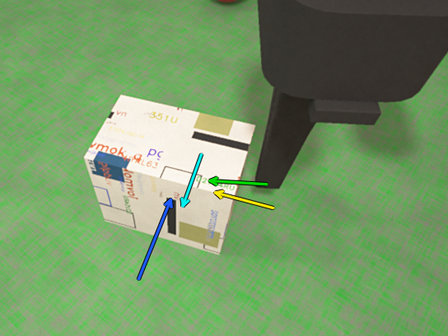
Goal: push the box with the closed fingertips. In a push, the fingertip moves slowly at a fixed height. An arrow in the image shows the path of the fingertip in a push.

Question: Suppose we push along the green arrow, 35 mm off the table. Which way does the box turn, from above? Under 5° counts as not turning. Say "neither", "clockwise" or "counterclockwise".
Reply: neither
